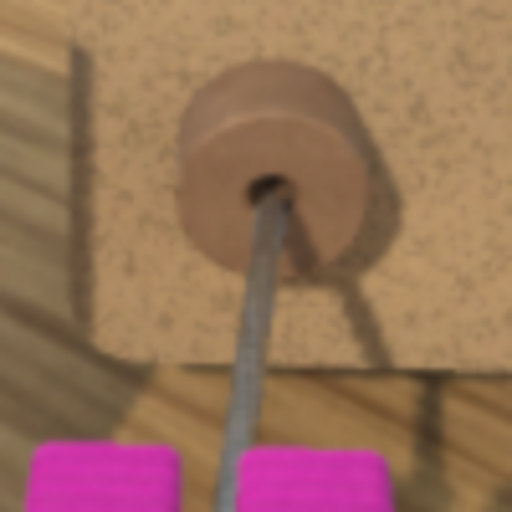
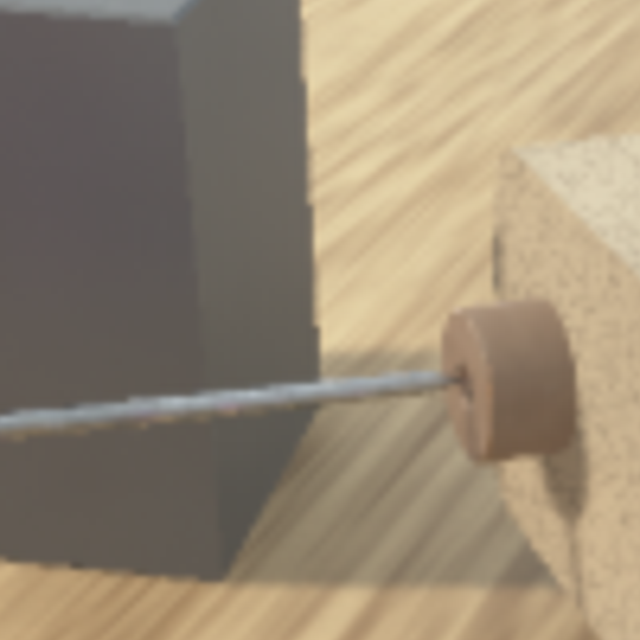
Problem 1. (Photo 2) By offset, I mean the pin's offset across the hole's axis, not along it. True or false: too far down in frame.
False

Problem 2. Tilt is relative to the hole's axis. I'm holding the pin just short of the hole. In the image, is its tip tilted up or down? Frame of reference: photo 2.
Down

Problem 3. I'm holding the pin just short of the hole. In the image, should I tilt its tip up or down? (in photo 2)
Up

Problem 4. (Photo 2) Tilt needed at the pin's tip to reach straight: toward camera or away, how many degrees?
Away, 4°

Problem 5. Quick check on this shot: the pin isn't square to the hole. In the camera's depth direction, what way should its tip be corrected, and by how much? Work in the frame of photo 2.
Away from the camera, 4°

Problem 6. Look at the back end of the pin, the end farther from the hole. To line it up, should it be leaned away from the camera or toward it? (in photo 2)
Toward it
